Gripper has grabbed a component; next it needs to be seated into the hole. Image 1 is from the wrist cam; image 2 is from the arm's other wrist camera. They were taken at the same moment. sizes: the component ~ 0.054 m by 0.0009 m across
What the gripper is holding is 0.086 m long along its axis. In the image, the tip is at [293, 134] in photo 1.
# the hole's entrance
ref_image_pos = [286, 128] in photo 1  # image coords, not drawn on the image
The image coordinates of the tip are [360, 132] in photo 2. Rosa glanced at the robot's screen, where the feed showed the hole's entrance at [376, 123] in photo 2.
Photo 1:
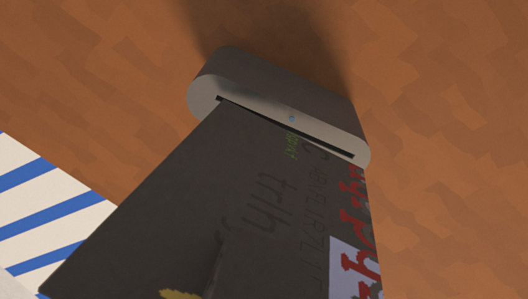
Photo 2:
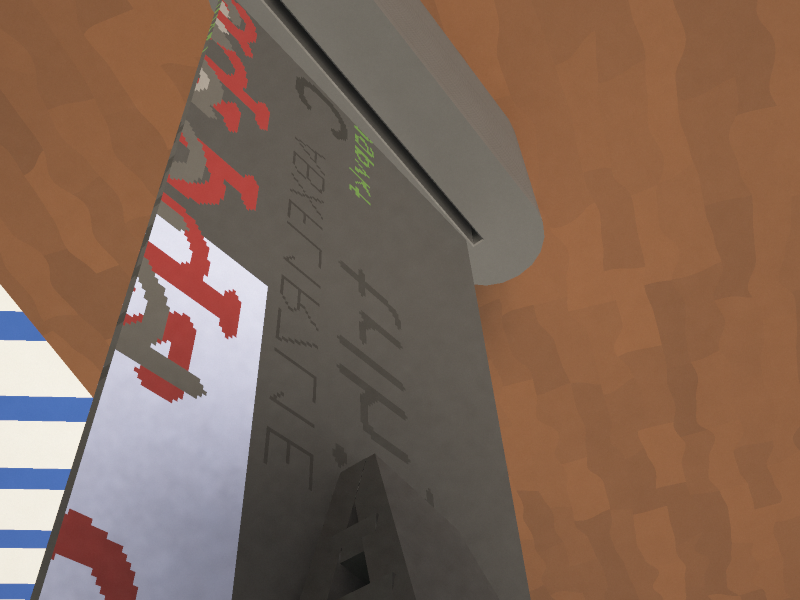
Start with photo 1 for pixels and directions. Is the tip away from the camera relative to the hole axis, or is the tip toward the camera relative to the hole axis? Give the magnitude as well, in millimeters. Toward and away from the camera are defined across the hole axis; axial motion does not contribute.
0 mm
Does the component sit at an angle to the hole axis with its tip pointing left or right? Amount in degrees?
right, 6.1°
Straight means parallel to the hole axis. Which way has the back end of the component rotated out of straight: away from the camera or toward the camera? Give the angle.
Toward the camera, 6.0°
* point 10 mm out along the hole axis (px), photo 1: [286, 141]
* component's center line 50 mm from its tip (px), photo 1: [270, 219]
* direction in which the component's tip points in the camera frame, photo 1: [0.18, -0.41, 0.90]
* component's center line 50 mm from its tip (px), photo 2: [365, 396]
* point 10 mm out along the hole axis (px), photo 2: [374, 150]
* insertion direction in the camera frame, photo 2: [0.00, -0.58, 0.81]
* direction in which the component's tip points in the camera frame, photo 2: [-0.05, -0.69, 0.72]
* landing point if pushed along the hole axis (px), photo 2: [361, 118]
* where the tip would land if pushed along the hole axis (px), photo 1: [293, 127]
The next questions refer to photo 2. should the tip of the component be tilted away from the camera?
yes
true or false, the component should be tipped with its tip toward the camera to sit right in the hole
false
